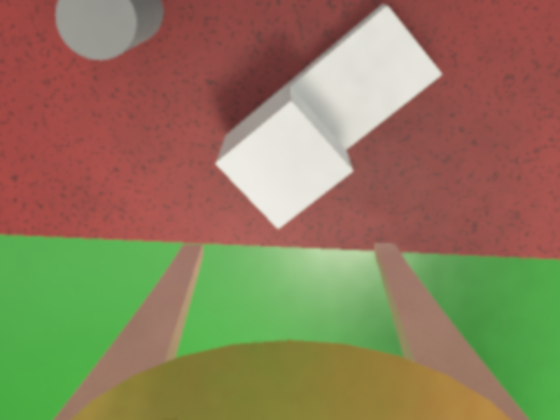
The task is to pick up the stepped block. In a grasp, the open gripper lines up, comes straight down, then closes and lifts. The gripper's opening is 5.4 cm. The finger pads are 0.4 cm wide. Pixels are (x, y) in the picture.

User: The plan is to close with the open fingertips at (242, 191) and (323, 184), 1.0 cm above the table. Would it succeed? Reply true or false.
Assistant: false
